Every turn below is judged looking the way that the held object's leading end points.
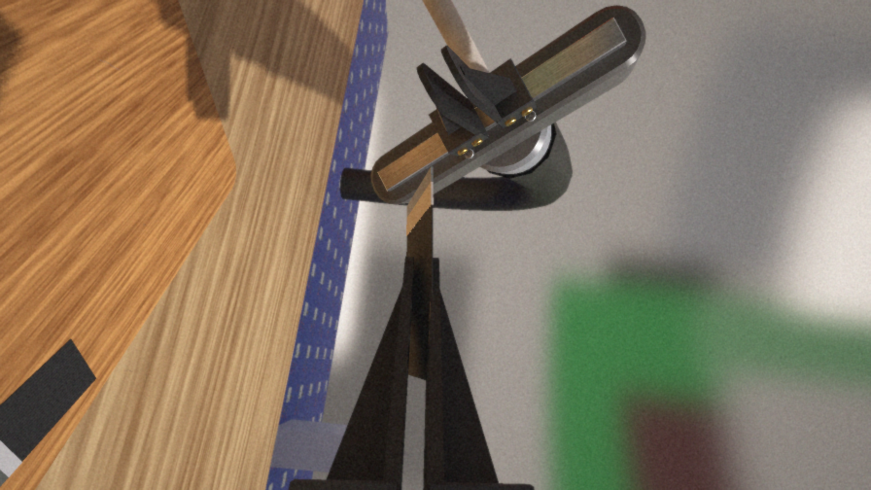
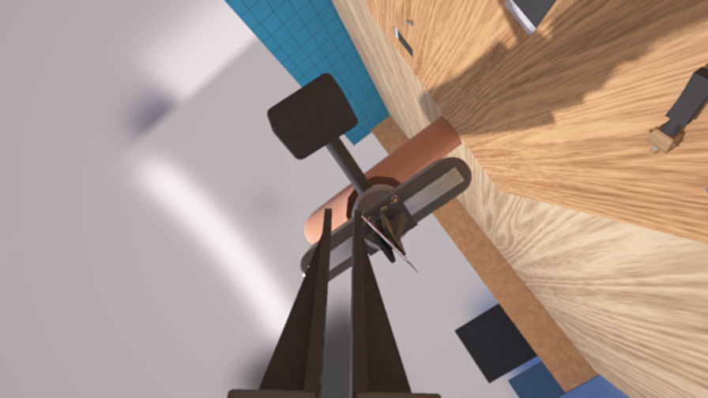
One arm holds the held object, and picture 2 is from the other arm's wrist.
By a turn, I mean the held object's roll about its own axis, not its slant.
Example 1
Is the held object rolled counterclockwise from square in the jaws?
No
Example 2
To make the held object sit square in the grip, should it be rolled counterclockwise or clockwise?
Counterclockwise
